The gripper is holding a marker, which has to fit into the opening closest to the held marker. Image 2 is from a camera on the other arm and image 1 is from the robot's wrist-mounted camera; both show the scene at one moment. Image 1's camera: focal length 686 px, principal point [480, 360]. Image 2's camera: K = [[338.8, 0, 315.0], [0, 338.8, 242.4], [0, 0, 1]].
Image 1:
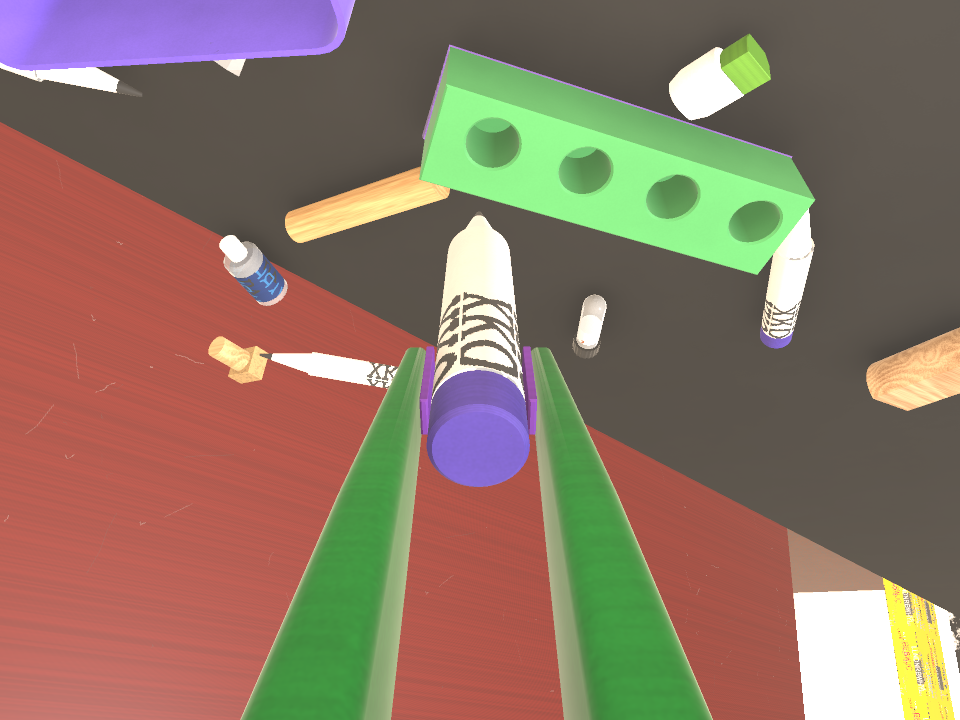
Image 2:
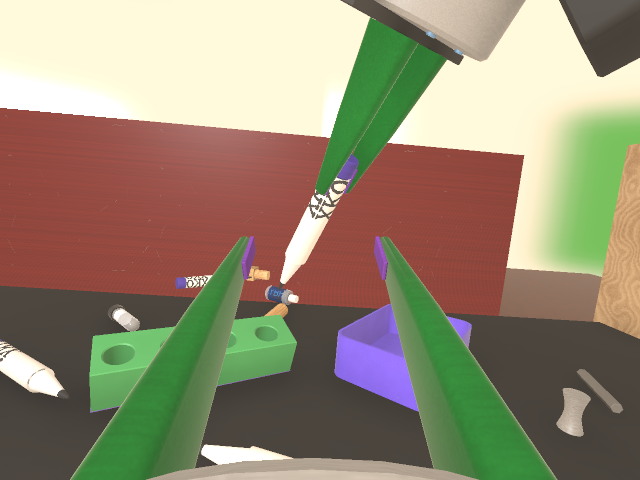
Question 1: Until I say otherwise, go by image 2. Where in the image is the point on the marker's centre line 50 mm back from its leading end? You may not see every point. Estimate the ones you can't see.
[300, 248]

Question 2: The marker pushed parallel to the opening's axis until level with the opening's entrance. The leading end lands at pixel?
[270, 330]

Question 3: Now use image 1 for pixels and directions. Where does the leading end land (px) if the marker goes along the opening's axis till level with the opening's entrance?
[481, 146]

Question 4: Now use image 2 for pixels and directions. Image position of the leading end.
[279, 289]

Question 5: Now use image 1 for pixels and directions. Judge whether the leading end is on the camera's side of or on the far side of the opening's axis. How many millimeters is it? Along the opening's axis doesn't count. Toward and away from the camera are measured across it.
Far side, 0.7 mm

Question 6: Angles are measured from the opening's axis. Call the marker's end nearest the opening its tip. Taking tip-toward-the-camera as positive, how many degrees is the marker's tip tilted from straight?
-16 degrees

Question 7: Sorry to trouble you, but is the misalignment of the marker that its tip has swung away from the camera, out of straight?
Yes

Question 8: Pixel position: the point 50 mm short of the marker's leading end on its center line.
[478, 268]

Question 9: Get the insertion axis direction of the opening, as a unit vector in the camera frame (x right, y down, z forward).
[0.02, -0.72, 0.70]

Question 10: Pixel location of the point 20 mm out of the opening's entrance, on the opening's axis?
[492, 171]

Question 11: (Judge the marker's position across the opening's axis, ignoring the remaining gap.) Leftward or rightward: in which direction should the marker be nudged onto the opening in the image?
Rightward

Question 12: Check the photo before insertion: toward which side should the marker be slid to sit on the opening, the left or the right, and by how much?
The right, 4.5 mm

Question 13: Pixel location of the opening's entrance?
[492, 144]

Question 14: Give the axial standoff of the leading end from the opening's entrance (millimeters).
47.4 mm

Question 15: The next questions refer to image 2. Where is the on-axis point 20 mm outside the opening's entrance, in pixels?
[270, 315]

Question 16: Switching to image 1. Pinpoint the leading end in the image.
[479, 214]

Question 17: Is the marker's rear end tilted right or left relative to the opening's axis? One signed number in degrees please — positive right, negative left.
+1

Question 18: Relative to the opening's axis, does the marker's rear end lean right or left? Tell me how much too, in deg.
Right, 1 degree

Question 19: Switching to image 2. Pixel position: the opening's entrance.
[266, 332]

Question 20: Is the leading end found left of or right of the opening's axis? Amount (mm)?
Right, 2.7 mm
